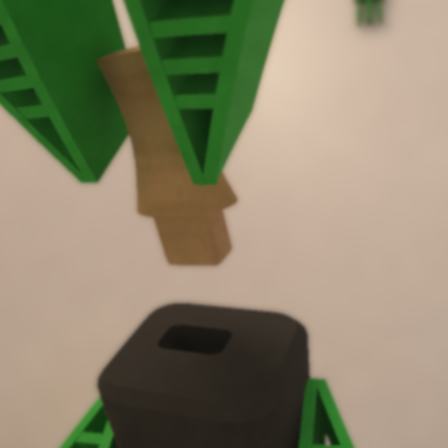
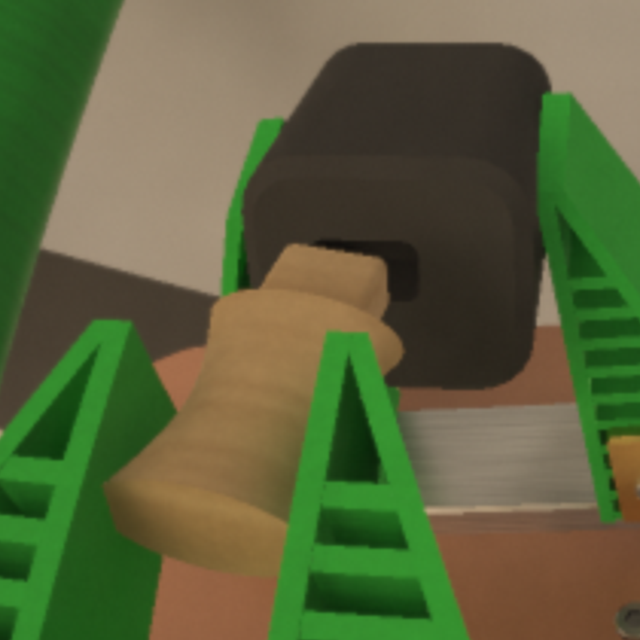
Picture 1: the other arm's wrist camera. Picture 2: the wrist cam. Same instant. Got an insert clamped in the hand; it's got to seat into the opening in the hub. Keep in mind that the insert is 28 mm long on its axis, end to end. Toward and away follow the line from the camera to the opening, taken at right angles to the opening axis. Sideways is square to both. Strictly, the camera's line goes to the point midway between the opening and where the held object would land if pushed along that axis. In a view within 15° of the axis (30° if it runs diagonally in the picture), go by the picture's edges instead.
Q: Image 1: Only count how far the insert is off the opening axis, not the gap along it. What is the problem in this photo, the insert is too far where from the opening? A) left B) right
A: B

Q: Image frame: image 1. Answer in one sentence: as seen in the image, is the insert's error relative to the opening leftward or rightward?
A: Its error is rightward.

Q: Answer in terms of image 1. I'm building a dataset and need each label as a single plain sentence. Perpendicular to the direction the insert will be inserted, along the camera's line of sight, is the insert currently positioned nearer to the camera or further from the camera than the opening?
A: It is positioned further from the camera.

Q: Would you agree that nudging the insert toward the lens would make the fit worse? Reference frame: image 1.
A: No

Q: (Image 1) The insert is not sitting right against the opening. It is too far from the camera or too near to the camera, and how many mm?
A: Too far from the camera, by 4 mm.

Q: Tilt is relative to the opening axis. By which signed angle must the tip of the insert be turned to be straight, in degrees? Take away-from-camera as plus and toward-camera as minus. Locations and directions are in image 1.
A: -2°

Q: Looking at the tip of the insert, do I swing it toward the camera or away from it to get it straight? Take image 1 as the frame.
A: Toward

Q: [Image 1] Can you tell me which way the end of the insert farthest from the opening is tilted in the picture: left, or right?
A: Left

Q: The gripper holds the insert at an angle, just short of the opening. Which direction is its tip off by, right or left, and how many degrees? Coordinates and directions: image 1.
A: Right, 8 degrees

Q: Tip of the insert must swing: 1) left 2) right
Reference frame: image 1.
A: 1

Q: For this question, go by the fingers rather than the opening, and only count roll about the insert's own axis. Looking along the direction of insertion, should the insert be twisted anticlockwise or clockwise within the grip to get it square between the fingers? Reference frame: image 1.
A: anticlockwise

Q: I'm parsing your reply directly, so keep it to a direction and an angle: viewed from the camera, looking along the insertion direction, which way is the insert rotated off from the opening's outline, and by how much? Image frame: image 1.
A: clockwise 5°

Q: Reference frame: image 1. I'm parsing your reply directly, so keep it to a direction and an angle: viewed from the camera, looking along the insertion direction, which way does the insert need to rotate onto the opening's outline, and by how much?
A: counterclockwise 5°
